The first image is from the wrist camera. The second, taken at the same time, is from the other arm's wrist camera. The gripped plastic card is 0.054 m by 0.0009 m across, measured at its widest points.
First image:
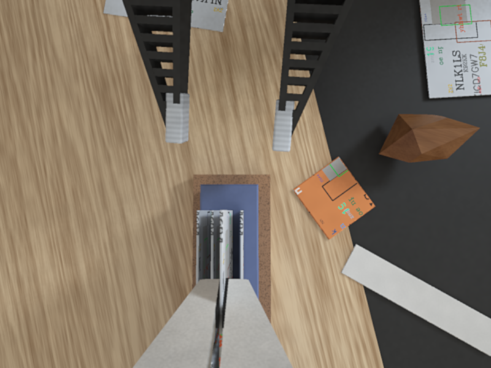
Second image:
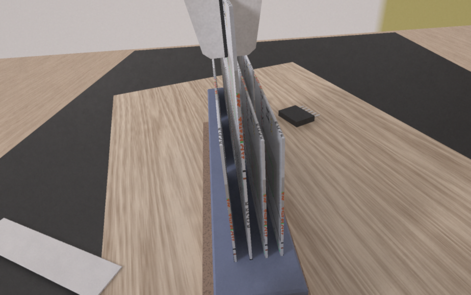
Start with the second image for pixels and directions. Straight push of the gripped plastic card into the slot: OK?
Yes. It's lined up and straight, so push it straight in.
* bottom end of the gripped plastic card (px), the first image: [231, 260]
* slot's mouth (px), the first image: [231, 260]
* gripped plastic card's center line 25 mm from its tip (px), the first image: [229, 268]
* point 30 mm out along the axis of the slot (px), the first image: [229, 269]
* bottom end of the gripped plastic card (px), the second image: [242, 207]
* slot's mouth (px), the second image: [243, 208]
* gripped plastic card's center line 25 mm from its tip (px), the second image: [238, 163]
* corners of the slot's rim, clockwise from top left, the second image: [236, 173], [238, 172], [252, 257], [249, 257]
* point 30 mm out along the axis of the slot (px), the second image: [238, 153]
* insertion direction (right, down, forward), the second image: [0.08, 0.84, 0.54]
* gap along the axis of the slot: 0 mm
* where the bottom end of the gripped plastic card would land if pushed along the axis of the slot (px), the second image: [242, 208]
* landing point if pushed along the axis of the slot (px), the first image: [231, 260]
